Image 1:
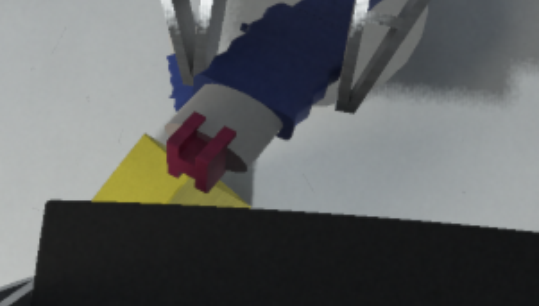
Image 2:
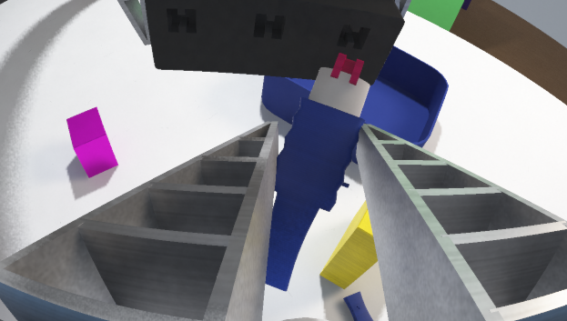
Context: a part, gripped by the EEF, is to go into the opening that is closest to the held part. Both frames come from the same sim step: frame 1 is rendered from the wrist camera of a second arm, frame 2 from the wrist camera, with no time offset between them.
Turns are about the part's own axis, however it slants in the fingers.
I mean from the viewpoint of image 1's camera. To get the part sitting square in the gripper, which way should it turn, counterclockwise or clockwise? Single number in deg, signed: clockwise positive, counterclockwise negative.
-2.8
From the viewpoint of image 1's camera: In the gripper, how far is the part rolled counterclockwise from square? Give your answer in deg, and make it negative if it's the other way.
-2.8
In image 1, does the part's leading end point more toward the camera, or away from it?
toward
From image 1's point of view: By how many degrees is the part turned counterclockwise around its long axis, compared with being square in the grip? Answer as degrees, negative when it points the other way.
-2.8
